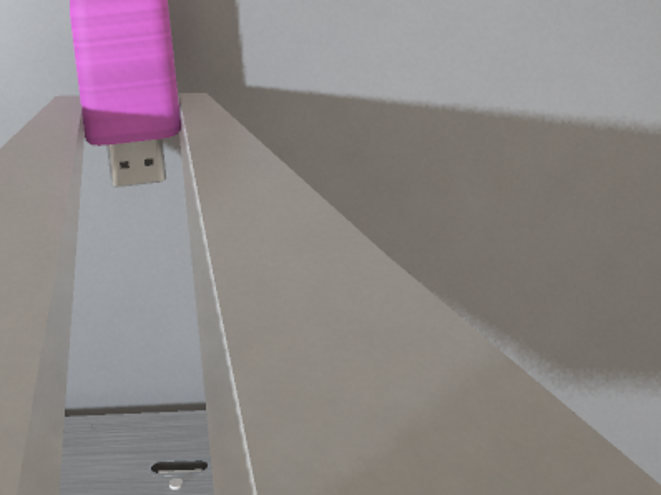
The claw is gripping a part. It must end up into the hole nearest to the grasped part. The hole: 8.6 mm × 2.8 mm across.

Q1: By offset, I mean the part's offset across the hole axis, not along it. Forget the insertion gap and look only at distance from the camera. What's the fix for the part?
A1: Move it toward the camera.
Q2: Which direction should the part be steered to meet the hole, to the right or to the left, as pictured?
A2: It should be steered to the right.
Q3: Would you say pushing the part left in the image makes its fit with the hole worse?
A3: Yes
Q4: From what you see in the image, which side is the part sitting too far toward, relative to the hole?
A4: The left
